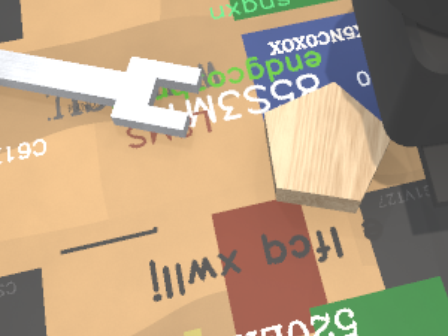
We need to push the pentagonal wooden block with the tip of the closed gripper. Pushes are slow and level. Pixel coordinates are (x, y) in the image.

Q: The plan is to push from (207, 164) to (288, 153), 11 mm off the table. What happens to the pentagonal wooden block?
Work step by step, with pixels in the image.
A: In the image, it goes mostly right.
The center of mass is at (324, 149).
The push's line passes through the center of mass.
Pushing right, through the center of mass, slides it with almost no turn.
Answer: It slides along with almost no turn.
